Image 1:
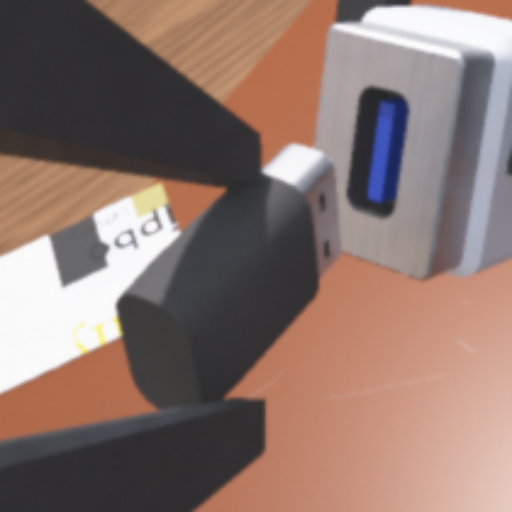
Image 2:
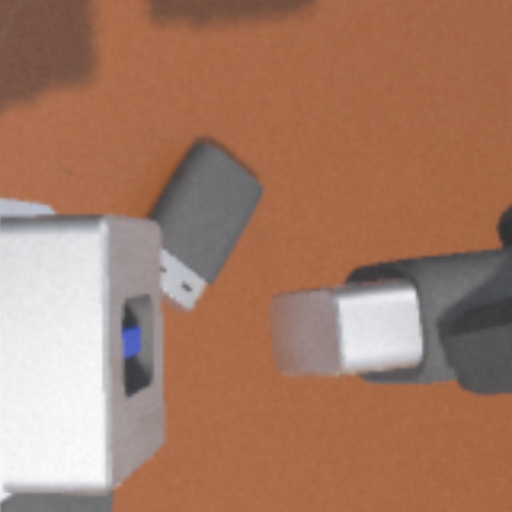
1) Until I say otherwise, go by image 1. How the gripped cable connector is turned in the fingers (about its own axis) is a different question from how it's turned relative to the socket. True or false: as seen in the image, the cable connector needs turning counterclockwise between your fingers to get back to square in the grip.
True
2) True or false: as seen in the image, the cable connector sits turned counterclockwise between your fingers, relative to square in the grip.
False
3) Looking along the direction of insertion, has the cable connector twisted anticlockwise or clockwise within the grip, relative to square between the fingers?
clockwise
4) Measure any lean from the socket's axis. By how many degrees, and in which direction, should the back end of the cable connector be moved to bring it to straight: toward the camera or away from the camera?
7°, toward the camera
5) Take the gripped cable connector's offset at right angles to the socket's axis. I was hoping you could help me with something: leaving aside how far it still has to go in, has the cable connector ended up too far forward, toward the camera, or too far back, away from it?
back
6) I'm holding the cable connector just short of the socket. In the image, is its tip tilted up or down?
Up
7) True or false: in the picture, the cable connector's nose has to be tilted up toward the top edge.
False
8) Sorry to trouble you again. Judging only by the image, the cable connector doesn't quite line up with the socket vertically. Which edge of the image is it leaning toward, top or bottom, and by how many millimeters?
Bottom, 3.7 mm
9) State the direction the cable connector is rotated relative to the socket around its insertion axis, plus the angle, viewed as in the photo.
clockwise, 3°
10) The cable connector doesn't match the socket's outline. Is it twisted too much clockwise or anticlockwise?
clockwise
